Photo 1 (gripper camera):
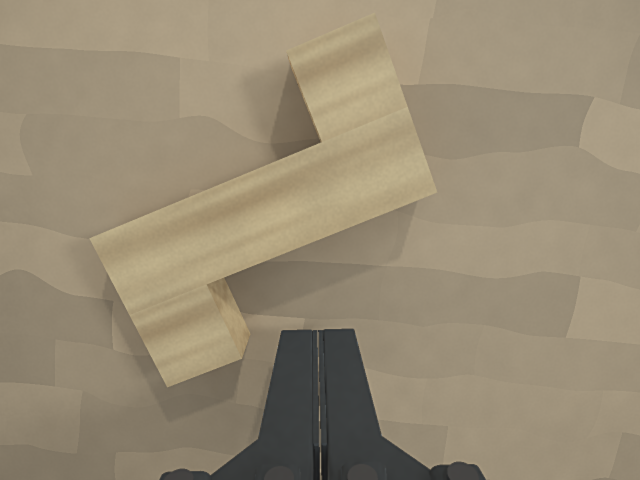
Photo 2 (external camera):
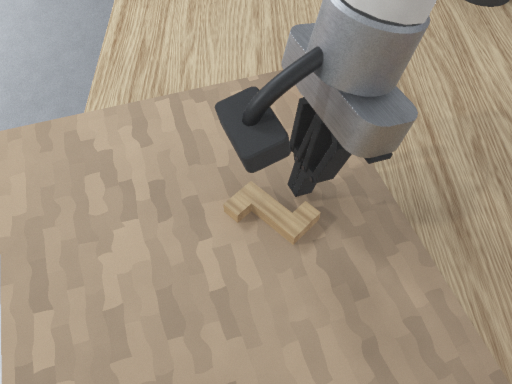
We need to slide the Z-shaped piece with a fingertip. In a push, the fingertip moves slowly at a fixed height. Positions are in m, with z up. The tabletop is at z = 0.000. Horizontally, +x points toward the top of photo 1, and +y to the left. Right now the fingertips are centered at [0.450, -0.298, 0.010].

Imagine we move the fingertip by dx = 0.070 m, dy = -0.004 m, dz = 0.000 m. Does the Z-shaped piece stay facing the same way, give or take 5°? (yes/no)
no

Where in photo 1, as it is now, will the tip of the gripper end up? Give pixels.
[334, 68]

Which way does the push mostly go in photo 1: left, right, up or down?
up

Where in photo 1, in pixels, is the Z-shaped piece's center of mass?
[265, 211]
